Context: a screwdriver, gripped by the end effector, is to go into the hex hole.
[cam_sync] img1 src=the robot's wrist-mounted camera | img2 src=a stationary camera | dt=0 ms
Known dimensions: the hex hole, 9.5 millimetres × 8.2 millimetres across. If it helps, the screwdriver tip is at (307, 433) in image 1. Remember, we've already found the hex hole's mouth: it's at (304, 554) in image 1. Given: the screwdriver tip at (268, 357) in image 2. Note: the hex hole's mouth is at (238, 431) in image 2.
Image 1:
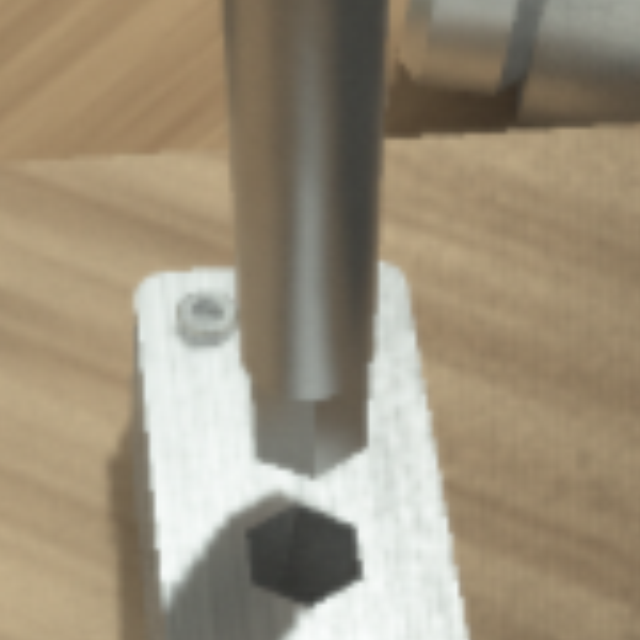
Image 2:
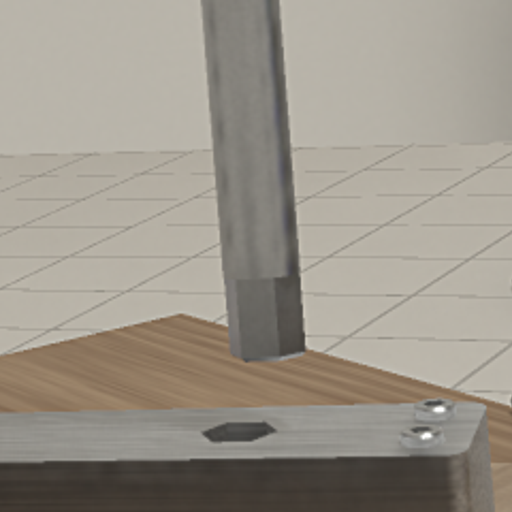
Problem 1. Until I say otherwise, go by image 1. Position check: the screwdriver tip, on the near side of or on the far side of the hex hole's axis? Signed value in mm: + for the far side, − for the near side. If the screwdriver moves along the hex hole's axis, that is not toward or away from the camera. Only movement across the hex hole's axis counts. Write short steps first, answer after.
Image 1: lower end at (307, 433), hex hole at (304, 554)
Image 2: lower end at (268, 357), hex hole at (238, 431)
Let g be the gap along the axis, d the offset away from image 1's camera, and s the offset to the right in image 1
s ≈ -1.3 mm
In image 1 it looks 8.6 mm out along the axis: 0.56 g + 0.83 d + 0.01 s = 8.6
In image 2 it looks 8.6 mm out along the axis: 0.96 g - 0.13 d - 0.24 s = 8.6
Solving: g = 9.2 mm, d = 4.2 mm
Answer: +4.2
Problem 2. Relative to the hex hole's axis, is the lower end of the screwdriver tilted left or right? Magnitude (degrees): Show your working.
Lower end at (307, 433)
30 mm back along its center line: (305, 137)
If it were straight, that would be at (360, 130)
The difference has a component of 52.3 px left
At about 17.02 px/mm, that's 52.3 / 17.02 = 3.1 mm
Its back end leans asin(3.1 / 30) = 6° that way, so its lower end points right
Answer: Right, 6 deg
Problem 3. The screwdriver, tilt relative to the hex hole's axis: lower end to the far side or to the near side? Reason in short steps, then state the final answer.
If it were straight, the screwdriver would be seen about 37° from end-on
It's seen about 36° from end-on
Its back end leans 37 - 36 = 1° to the near side, so its lower end points to the far side
Answer: Far side
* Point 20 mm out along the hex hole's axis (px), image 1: (335, 388)
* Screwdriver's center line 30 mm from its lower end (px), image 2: (248, 107)
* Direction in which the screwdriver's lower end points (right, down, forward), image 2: [0.10, 0.99, 0.09]
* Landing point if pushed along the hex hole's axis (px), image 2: (275, 430)
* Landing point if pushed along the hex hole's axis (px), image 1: (294, 506)
